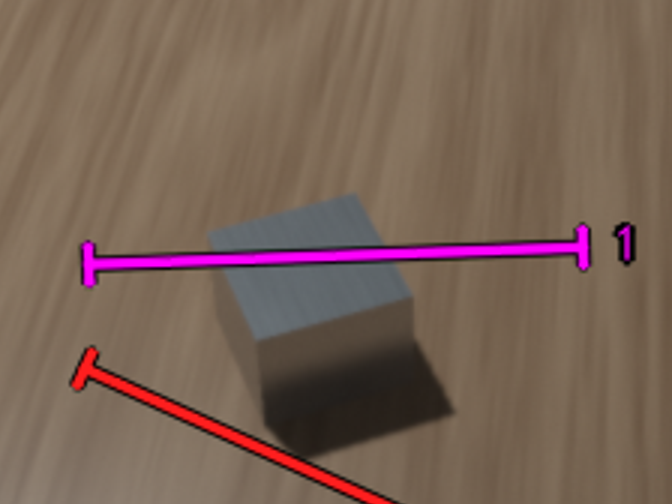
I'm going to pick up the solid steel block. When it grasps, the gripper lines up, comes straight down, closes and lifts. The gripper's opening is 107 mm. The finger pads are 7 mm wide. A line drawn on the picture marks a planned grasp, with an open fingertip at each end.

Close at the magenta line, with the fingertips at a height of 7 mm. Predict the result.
It slips out as the fingers close.
